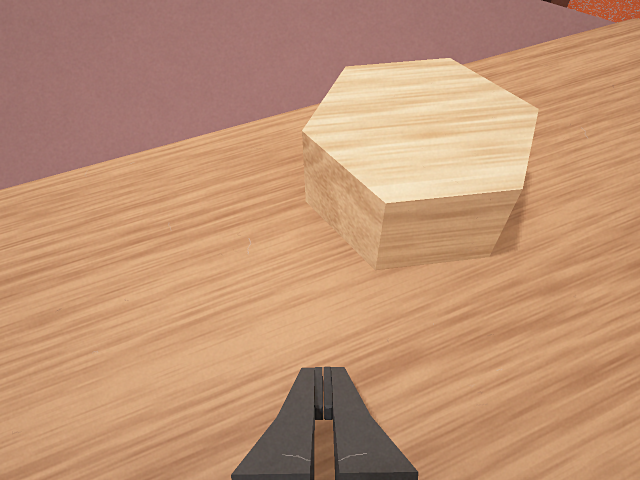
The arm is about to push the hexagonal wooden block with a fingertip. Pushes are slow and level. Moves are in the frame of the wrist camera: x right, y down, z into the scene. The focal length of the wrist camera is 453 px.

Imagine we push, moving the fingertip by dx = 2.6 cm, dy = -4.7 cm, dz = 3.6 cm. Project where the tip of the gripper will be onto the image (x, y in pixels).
[396, 208]

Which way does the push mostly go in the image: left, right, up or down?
up

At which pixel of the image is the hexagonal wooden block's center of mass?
[414, 158]

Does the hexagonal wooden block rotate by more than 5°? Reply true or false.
false
